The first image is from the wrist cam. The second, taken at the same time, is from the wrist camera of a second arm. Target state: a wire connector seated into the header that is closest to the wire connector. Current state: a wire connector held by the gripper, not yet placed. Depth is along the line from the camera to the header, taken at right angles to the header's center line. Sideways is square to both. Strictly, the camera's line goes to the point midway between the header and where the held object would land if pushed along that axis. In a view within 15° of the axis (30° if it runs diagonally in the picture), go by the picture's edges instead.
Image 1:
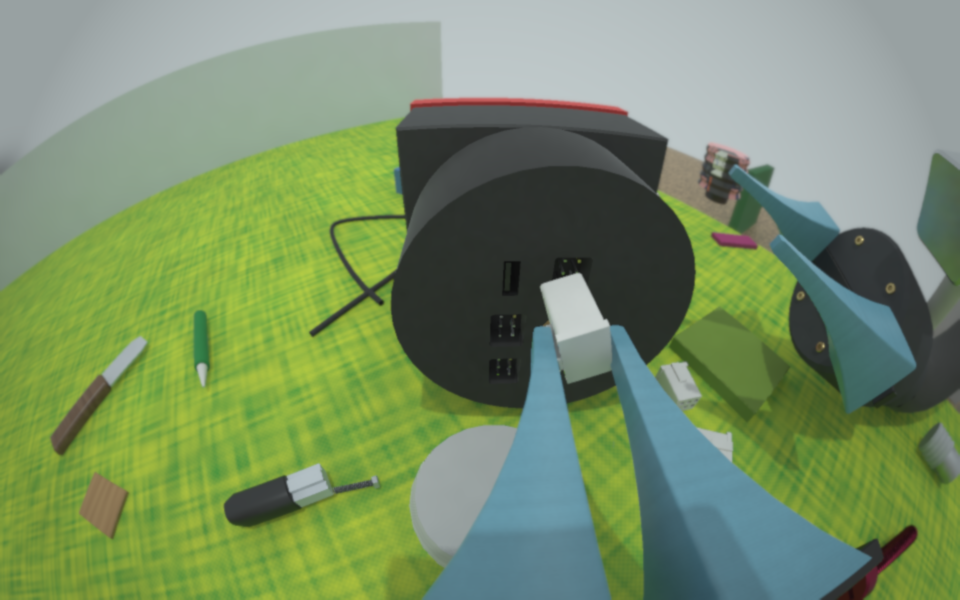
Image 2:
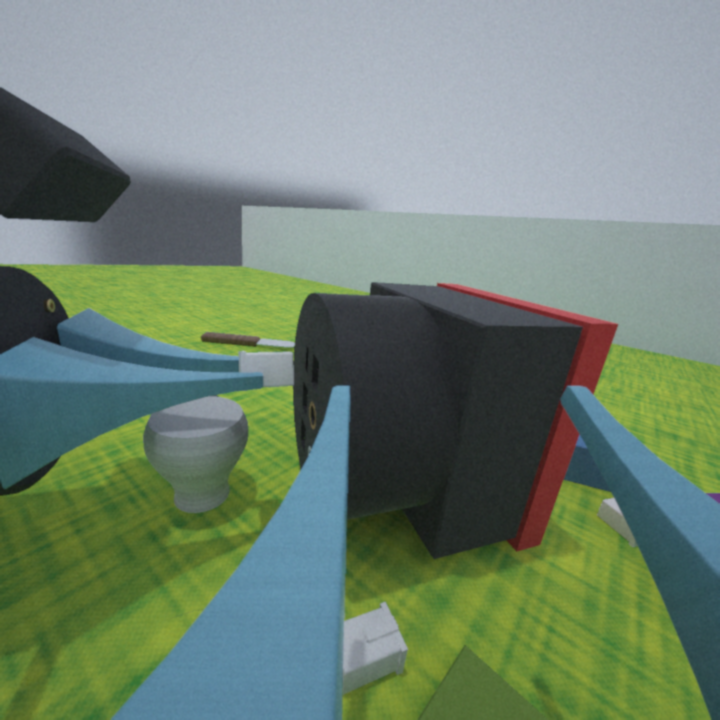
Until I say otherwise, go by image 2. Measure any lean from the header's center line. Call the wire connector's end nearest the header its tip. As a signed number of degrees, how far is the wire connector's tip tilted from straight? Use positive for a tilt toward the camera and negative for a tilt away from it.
-3°

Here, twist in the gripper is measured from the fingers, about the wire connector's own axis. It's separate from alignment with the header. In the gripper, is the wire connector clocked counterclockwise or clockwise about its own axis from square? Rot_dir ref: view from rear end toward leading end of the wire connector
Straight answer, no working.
counterclockwise

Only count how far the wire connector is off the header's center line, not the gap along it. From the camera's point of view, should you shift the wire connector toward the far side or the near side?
The near side

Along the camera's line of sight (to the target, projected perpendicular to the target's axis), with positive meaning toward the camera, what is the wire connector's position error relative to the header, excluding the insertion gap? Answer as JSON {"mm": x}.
{"mm": -3.5}

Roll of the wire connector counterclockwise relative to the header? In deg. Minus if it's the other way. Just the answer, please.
+18

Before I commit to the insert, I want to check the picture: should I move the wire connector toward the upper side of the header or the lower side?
Move it toward the lower side in the picture.

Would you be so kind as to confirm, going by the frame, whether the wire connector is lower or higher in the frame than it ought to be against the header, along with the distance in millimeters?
Higher, 2.3 mm
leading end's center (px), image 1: (564, 298)
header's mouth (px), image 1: (570, 278)
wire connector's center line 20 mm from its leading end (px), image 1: (586, 354)
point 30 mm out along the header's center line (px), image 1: (599, 357)
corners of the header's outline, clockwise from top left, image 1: (555, 257), (593, 257), (584, 297), (549, 298)
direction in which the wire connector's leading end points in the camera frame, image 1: [-0.08, -0.63, 0.77]
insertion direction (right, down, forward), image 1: [-0.03, -0.64, 0.77]
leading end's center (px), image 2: (290, 368)
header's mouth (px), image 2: (315, 373)
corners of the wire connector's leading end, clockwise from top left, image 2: (287, 352), (293, 352), (293, 386), (288, 383)
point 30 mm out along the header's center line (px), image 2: (241, 375)
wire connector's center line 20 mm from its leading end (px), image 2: (241, 370)
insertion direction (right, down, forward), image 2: [0.94, -0.02, 0.35]
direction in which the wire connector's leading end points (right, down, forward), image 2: [0.92, -0.03, 0.40]
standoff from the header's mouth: 9.9 mm
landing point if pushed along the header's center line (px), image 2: (313, 367)
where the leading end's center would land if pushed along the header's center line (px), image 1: (557, 276)
